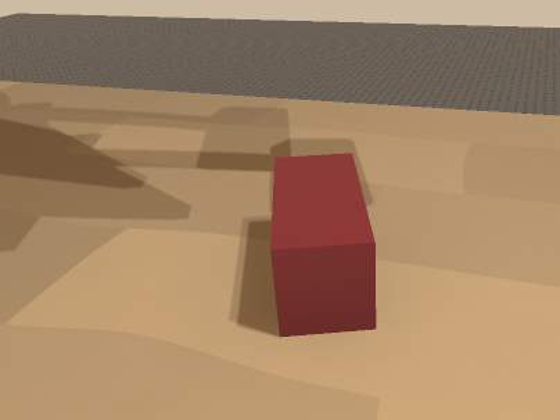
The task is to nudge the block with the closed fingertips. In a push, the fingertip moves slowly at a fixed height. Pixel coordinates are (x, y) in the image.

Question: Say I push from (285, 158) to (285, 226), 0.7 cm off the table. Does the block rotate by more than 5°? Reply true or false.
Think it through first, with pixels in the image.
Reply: In the image, it goes mostly down.
The center of mass is at (320, 234). Projected to the push's height, it's at (321, 252).
The push's line passes left of the center of mass.
Pushing down, left of the center of mass, turns it counterclockwise.
Answer: true
